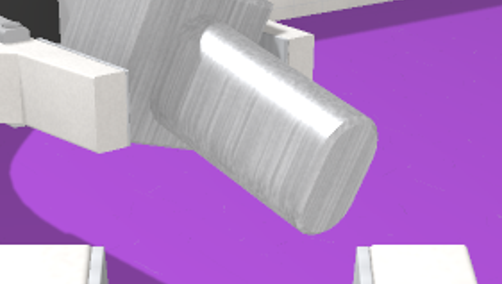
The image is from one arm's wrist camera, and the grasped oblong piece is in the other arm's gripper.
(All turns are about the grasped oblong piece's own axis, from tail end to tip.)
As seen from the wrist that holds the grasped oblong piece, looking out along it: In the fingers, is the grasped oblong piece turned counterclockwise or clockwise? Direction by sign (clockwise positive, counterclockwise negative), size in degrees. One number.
-18
